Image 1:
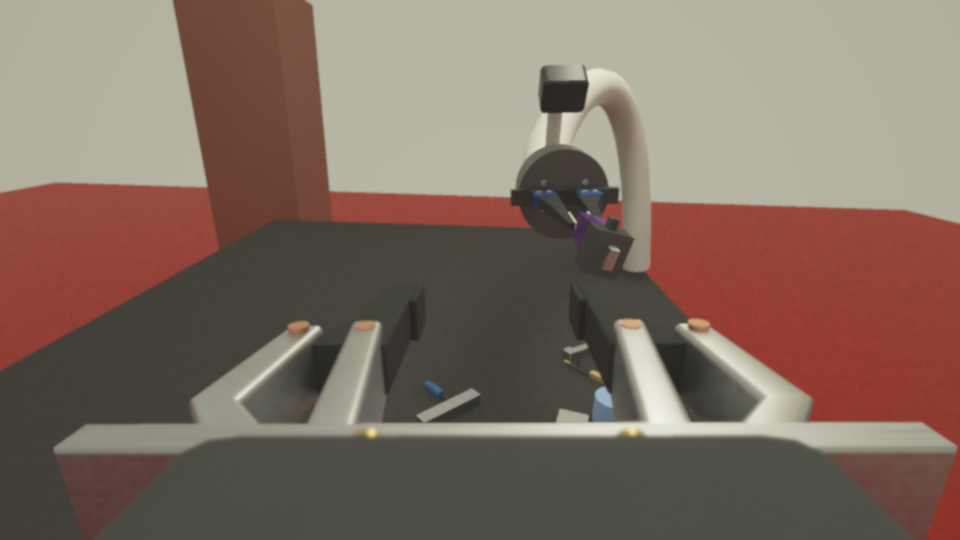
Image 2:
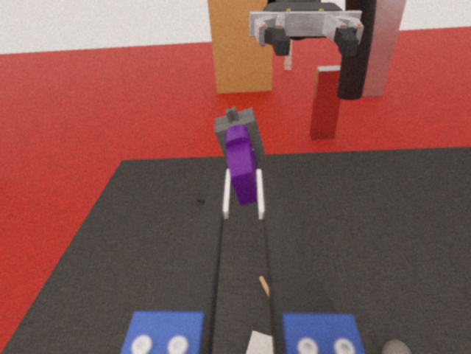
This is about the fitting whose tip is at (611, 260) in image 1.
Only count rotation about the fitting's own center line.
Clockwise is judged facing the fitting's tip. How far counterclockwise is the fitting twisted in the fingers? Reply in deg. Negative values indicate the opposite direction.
-16.6
